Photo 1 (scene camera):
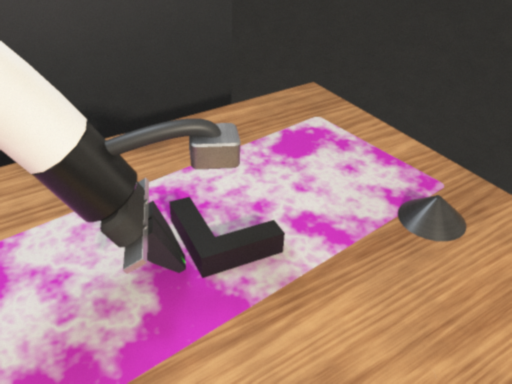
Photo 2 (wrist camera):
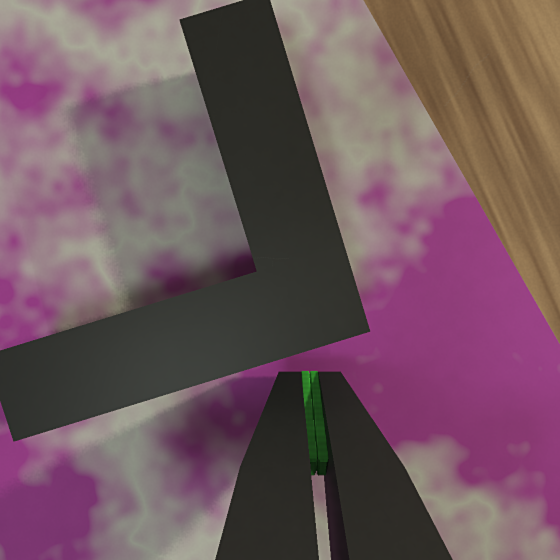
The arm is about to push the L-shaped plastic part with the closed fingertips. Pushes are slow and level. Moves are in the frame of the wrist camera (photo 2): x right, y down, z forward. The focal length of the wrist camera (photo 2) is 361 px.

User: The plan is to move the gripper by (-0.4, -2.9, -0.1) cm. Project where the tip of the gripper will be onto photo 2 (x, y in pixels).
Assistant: (294, 280)

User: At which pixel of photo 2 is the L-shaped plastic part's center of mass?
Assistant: (220, 259)

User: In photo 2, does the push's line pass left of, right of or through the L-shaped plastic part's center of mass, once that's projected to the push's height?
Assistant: Right of it

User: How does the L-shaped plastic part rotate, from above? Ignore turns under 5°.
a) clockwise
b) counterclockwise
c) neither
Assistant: b
